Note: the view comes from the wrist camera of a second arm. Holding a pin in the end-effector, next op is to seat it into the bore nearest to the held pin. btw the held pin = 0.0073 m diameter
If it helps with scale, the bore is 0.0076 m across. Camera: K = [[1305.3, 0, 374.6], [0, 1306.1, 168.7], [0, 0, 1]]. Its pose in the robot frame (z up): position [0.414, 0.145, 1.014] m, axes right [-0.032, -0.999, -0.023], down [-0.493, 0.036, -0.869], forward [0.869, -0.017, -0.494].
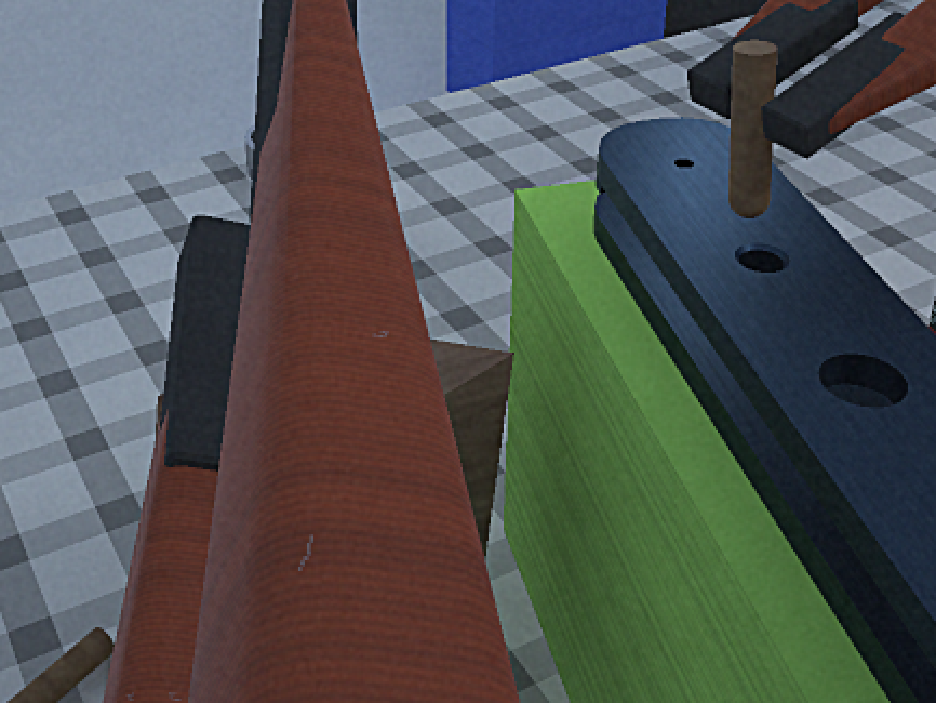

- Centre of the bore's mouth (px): [762, 257]
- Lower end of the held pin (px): [748, 215]
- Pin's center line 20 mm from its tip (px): [752, 113]
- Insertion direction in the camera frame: [0.02, 0.87, 0.49]
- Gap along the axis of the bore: 2.9 mm
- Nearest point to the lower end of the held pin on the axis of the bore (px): [764, 243]
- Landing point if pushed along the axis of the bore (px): [746, 229]

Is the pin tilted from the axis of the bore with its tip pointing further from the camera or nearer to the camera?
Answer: Nearer

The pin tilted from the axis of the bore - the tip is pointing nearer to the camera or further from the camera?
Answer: Nearer

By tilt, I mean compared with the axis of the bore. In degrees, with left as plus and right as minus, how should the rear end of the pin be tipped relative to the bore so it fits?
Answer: -5°

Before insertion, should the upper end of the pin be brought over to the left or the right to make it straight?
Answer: right

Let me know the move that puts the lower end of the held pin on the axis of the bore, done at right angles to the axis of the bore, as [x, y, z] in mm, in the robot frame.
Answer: [-9.2, -0.1, 0.0]

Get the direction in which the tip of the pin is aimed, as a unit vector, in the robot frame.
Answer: [-0.09, -0.06, -0.99]

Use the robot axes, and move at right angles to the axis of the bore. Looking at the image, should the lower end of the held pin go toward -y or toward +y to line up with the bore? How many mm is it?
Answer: 0.1 mm -y

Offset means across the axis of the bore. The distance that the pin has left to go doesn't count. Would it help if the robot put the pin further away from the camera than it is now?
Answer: No

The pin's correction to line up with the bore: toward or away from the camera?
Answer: Toward

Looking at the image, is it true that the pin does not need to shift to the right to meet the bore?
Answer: No

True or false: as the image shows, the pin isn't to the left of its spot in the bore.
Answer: False
